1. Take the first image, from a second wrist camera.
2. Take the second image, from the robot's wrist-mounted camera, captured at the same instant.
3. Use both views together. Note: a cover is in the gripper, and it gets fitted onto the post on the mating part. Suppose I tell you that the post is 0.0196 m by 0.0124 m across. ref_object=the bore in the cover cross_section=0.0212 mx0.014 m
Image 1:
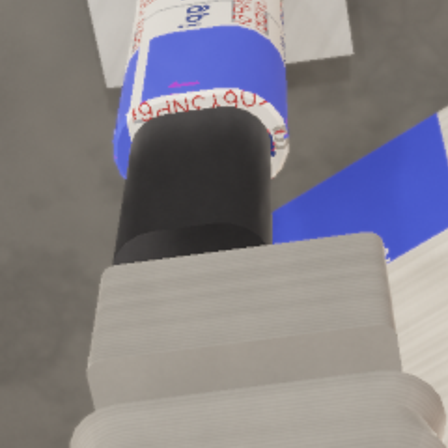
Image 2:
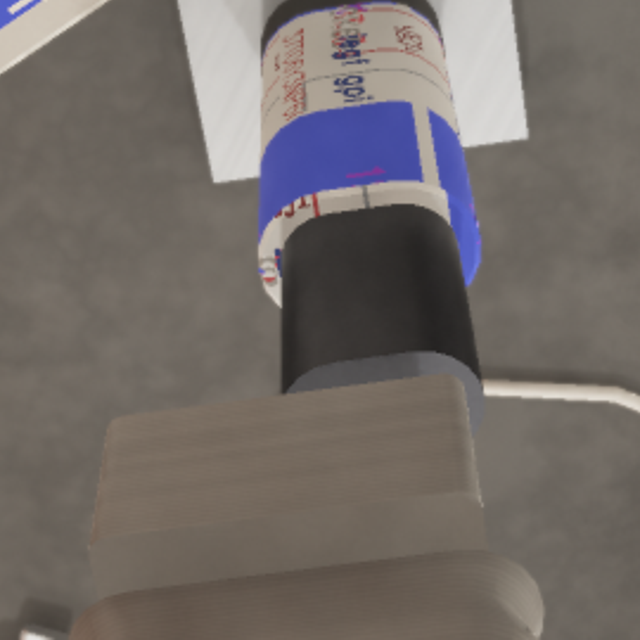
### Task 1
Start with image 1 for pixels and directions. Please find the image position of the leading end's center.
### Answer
[256, 336]
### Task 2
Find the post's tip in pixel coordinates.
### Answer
[192, 270]
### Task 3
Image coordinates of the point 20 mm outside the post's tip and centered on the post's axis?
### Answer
[184, 384]
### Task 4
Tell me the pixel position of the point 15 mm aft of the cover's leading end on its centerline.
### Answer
[257, 432]
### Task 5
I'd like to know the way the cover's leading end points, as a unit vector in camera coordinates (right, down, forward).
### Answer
[0.00, -0.37, 0.93]
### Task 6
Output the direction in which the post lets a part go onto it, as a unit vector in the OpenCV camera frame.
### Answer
[0.01, -0.37, 0.93]
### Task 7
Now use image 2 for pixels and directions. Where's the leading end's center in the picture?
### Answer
[303, 505]
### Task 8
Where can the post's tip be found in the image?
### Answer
[382, 411]
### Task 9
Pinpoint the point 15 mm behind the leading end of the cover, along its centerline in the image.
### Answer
[304, 627]
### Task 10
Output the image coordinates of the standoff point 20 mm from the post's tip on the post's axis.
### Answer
[394, 555]
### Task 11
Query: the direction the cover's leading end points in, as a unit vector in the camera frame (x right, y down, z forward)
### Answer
[0.00, -0.37, 0.93]
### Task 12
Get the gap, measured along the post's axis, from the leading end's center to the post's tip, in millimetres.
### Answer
13 mm
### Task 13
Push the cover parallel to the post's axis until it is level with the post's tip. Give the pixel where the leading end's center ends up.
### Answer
[301, 416]
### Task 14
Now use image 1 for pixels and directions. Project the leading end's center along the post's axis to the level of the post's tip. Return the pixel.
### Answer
[256, 266]
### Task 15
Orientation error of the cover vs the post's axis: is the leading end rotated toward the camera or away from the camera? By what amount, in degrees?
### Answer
Away, 0.1 degrees
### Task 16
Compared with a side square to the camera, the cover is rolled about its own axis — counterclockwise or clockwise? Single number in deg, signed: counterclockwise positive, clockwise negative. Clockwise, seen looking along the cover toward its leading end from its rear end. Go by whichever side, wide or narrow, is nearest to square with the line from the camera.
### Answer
8.5
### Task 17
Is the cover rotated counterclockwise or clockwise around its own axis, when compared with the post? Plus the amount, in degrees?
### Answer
0.0 degrees
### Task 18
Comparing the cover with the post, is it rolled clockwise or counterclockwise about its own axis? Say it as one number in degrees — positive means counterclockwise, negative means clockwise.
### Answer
0.0
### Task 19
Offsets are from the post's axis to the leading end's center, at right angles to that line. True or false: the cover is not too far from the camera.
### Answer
True
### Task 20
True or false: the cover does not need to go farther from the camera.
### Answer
False
